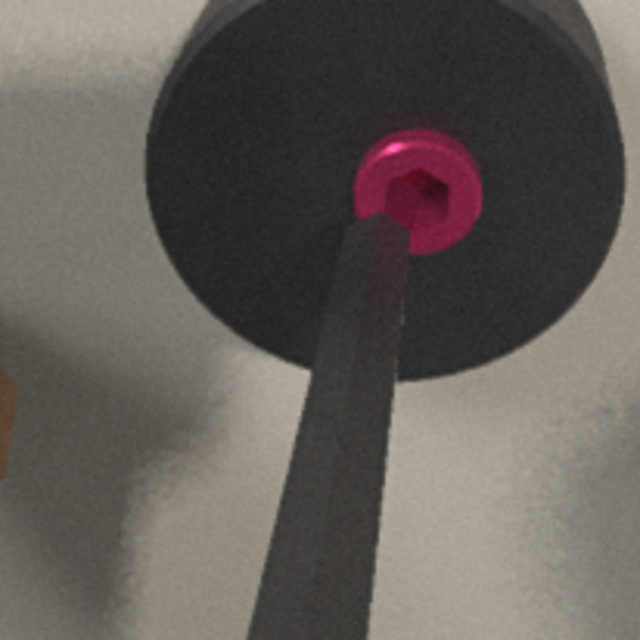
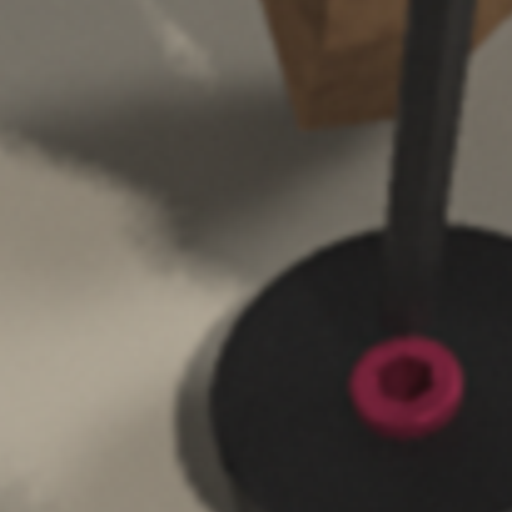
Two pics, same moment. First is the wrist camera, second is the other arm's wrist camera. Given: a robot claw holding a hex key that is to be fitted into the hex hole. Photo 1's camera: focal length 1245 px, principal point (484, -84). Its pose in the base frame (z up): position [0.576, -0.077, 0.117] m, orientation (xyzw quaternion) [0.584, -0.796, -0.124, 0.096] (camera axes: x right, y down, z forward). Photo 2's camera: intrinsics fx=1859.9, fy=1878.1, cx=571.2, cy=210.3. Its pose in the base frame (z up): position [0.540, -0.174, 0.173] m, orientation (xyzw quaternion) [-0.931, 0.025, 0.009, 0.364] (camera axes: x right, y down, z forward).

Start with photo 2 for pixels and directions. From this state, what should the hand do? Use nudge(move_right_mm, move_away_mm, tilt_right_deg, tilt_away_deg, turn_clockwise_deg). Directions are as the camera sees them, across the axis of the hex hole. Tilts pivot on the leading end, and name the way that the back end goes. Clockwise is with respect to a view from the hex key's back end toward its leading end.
nudge(-0.9, -3.0, -9, 5, 0)
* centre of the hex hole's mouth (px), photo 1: (417, 200)
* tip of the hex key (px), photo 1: (377, 244)
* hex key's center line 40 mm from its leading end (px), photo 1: (327, 539)
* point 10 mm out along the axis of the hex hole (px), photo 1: (412, 265)
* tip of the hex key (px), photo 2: (403, 317)
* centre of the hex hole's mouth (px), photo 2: (404, 378)
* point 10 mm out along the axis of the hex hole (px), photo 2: (394, 317)
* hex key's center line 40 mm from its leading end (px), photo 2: (436, 46)
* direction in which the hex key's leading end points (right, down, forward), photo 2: [-0.14, 0.63, 0.77]
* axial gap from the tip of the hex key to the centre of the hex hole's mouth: 6 mm
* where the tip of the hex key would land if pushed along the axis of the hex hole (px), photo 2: (409, 354)
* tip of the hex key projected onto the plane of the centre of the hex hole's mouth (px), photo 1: (382, 206)
